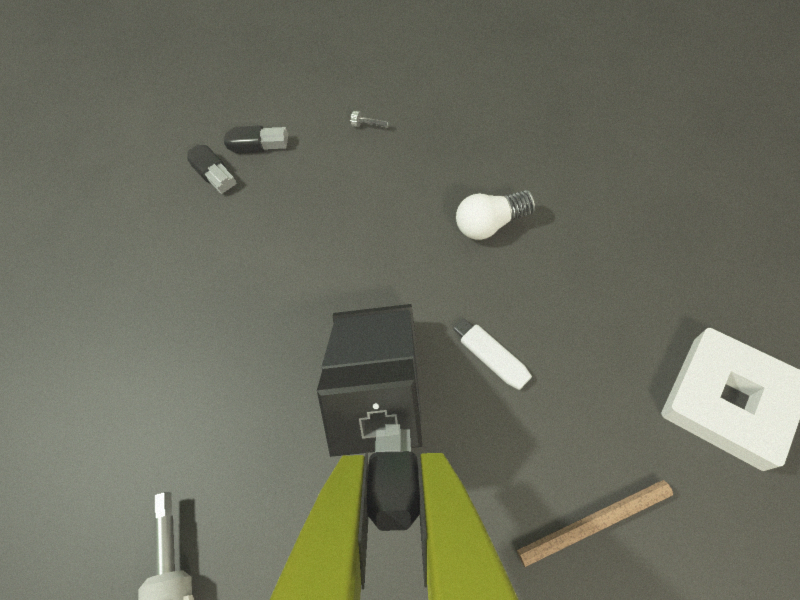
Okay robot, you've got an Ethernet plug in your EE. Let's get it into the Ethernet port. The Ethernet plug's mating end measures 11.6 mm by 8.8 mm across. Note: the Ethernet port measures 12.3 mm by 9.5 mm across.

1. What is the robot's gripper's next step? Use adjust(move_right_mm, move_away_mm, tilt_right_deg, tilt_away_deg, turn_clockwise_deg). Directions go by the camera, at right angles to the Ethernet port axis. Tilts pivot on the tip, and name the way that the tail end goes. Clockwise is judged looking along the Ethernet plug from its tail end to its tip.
adjust(-5.1, 0.7, 0, 0, -5)
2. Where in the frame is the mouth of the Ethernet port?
[379, 426]
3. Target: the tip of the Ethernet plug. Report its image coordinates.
[393, 437]
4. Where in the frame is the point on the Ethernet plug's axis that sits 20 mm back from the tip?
[393, 475]
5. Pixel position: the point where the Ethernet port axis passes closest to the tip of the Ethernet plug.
[378, 439]
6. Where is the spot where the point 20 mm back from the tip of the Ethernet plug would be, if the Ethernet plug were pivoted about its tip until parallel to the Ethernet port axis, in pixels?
[393, 475]
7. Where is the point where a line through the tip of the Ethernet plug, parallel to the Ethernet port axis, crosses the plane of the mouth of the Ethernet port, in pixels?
[393, 425]
